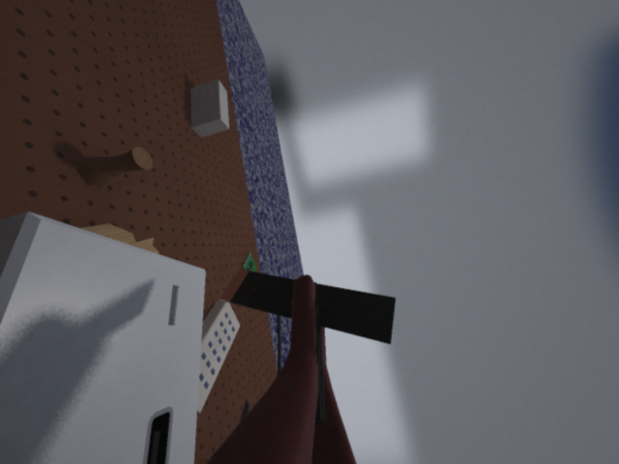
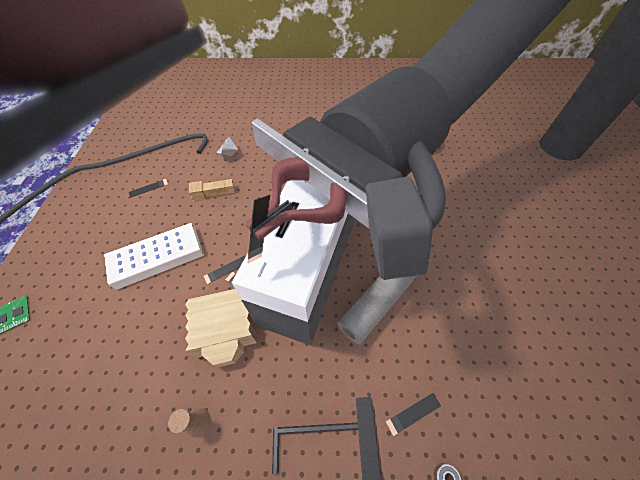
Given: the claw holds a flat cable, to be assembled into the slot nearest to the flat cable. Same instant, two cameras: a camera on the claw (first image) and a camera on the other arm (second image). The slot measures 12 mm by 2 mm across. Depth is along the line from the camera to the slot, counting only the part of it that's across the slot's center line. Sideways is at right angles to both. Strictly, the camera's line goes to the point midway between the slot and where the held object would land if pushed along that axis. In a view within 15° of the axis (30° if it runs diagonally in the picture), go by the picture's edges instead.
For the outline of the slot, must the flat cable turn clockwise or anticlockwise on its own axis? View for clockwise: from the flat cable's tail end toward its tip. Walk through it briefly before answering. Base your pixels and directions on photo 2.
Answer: Across its tip, its midline runs from (247, 263) to (261, 256)
Matched to the slot, that would run from (250, 265) to (258, 254)
So it's rolled about 25° clockwise
Answer: Anticlockwise

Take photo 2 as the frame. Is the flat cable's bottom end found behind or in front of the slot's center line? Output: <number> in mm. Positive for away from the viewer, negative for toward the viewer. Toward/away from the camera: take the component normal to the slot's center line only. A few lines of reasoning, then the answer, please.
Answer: Photo 2: tip at (254, 259), slot at (262, 269)
Photo 1: tip at (230, 284), slot at (173, 304)
Let g be the gap along the axis, d the offset away from photo 2's camera, and s the offset to the right in photo 2
s ≈ -2.3 mm
In photo 2 it looks 7.4 mm out along the axis: 0.49 g + 0.87 d + 0.01 s = 7.4
In photo 1 it looks 14.9 mm out along the axis: 0.75 g + 0.35 d - 0.56 s = 14.9
Solving: g = 19.2 mm, d = -2.3 mm
Answer: -2.3

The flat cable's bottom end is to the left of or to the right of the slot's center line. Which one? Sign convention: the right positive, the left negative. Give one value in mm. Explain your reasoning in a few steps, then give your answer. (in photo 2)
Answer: Tip at (254, 259), slot at (262, 269)
Gap along the axis ≈ 19.5 mm
Pushed straight in, it lands at (260, 273)
Its miss has a component of 3.4 px to the left
Scale that way ≈ 1.5 px/mm
Offset = 3.4 / 1.5 = 2.3 mm
Answer: -2.3

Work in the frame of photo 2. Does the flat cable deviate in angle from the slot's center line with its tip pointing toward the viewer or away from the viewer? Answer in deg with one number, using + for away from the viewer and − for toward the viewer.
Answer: -10

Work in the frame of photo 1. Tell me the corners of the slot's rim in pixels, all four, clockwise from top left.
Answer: (173, 285), (178, 286), (174, 325), (168, 325)

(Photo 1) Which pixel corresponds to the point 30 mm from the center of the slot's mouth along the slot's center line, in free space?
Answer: (262, 290)

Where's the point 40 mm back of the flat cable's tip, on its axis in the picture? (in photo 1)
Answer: (361, 312)

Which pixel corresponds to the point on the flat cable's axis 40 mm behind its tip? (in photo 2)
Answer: (260, 208)

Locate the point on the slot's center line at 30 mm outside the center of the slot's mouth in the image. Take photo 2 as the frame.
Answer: (253, 246)

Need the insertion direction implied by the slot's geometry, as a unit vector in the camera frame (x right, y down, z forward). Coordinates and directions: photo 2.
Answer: [0.01, 0.55, 0.84]

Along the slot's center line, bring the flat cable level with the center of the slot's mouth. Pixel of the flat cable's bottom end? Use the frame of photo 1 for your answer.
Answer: (174, 293)
